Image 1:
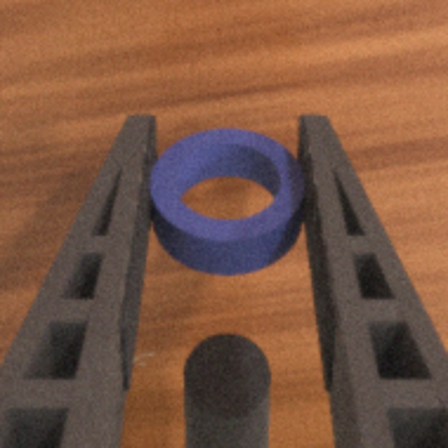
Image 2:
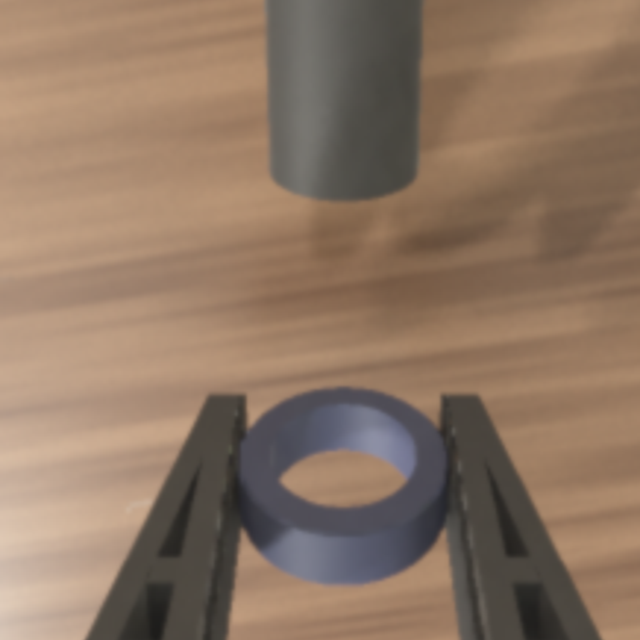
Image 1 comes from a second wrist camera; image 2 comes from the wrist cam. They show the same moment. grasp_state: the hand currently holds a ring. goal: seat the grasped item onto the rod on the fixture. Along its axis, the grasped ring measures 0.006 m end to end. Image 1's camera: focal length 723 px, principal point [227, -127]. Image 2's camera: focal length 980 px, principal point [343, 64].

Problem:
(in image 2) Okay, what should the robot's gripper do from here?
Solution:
It's lined up and straight, so slide it straight on.
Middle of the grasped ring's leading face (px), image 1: [227, 213]
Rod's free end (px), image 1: [227, 373]
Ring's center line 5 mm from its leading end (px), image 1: [227, 182]
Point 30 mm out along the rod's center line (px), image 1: [227, 209]
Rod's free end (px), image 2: [344, 167]
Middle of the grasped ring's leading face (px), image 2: [343, 452]
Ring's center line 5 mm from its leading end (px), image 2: [343, 494]
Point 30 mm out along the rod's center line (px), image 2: [344, 456]
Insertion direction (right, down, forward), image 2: [0.00, -0.95, -0.33]
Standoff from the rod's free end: 29 mm
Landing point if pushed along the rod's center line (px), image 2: [343, 168]
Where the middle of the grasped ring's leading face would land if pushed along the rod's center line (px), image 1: [227, 374]
